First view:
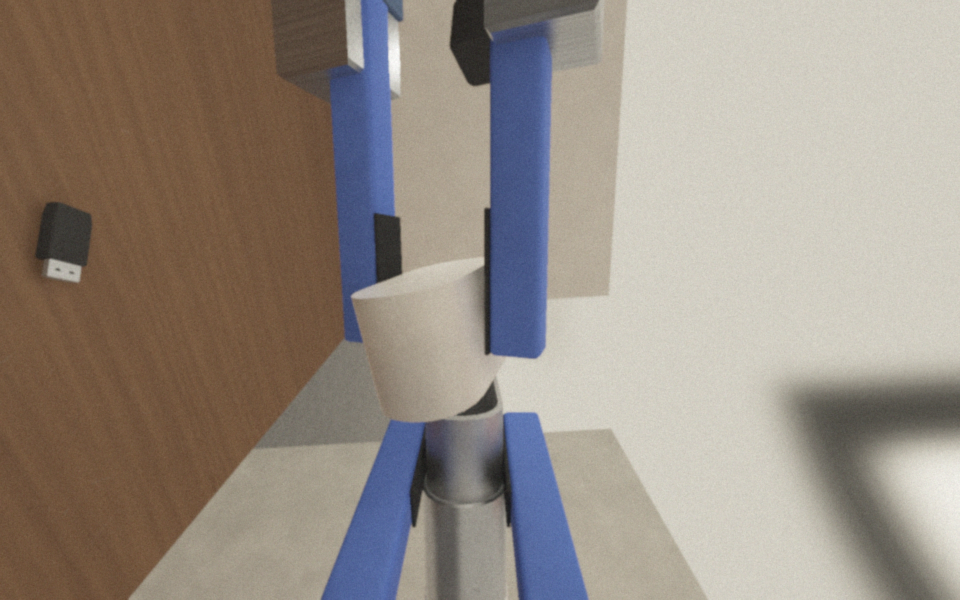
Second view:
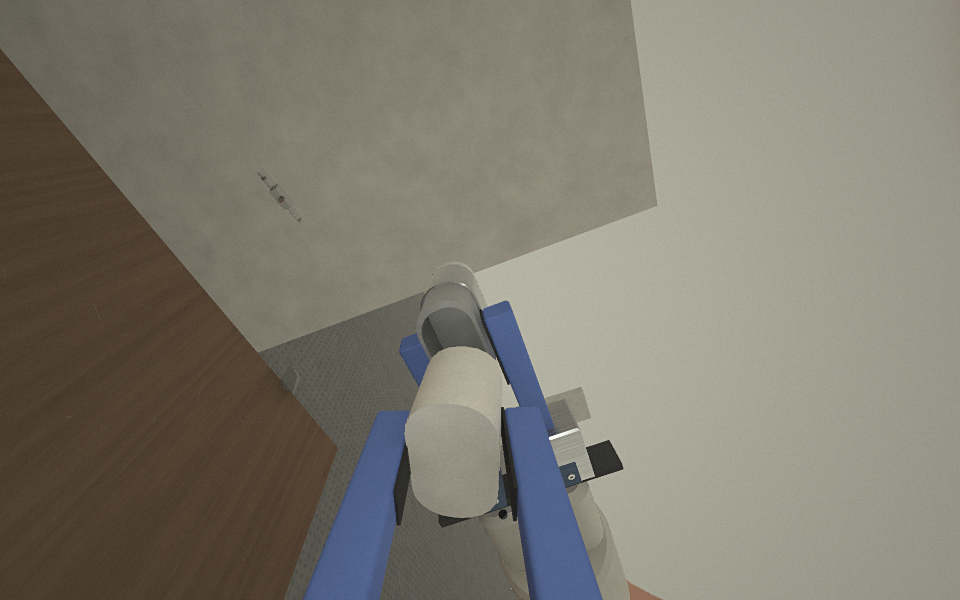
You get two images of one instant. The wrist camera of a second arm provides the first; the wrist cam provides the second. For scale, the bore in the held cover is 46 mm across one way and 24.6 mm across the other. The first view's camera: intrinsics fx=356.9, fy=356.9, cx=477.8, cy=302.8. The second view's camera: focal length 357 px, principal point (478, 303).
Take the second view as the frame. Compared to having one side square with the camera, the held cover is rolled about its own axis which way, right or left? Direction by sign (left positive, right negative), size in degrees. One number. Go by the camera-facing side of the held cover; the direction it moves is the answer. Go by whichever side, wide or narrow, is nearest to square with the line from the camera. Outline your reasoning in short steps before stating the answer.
Across its leading end, its midline runs from (429, 398) to (501, 402)
Square to the camera, that would run from (429, 393) to (501, 407)
So it's rolled about 10° left
Answer: 10
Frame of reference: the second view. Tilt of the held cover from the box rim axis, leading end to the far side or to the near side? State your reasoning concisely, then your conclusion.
If it were straight, the held cover would be seen about 33° from end-on
It's seen about 42° from end-on
Its rear end leans 42 - 33 = 9° to the far side, so its leading end points to the near side
Answer: Near side
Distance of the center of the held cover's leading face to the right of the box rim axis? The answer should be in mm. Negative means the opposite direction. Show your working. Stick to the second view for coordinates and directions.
Leading end at (465, 400), box rim at (458, 353)
Gap along the axis ≈ 10.4 mm
Pushed straight on, it lands at (465, 386)
Its miss has a component of 7.9 px right
Scale that way ≈ 2.48 px/mm
Offset = 7.9 / 2.48 = 3.2 mm
Answer: 3.2
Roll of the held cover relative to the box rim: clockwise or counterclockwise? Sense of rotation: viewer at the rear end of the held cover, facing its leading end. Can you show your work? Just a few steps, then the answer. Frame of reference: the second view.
Across its leading end, its midline runs from (429, 398) to (501, 402)
Matched to the box rim, that would run from (433, 409) to (499, 391)
So it's rolled about 22° clockwise
Answer: Clockwise
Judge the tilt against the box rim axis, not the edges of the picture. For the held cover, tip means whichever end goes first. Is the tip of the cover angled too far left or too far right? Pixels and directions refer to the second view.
Too far right
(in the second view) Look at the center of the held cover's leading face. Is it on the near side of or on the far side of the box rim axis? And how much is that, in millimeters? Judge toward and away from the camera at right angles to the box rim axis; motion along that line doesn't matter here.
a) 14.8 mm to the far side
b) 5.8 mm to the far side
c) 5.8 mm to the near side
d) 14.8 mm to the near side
a
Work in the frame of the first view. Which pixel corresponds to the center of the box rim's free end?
(464, 389)
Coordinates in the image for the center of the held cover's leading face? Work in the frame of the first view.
(452, 374)
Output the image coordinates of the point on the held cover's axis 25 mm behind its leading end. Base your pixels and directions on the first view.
(434, 290)
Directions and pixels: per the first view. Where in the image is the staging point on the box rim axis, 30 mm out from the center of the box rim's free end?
(463, 300)
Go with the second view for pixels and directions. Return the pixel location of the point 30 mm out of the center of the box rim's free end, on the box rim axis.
(456, 394)
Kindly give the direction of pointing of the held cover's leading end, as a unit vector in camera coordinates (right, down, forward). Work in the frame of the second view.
[0.10, -0.43, 0.90]
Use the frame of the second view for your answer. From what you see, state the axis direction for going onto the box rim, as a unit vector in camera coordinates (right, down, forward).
[-0.03, -0.30, 0.95]
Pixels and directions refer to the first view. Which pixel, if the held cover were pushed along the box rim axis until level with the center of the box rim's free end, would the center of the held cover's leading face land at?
(452, 408)
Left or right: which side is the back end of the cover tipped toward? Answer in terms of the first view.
Left
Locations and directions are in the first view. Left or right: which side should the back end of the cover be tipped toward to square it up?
Right
